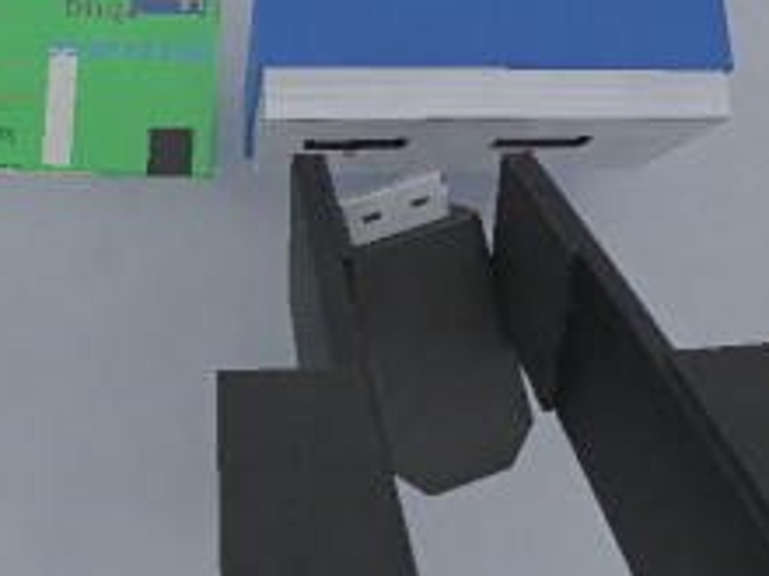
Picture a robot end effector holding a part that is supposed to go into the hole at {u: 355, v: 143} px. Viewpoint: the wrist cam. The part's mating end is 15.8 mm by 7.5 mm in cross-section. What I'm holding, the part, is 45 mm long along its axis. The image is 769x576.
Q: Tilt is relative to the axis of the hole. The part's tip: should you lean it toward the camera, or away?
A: away
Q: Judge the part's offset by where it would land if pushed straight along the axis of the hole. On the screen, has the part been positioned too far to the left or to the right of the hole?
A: It has been positioned too far to the right.
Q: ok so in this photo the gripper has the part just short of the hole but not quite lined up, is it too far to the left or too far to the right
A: too far to the right
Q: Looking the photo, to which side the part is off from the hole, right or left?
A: Right
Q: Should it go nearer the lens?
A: No
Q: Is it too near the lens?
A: Yes
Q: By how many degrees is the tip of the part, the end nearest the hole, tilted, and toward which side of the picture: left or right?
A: 14° to the left
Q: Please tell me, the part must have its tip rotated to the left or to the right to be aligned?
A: To the right.
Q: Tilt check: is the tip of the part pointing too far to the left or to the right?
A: left
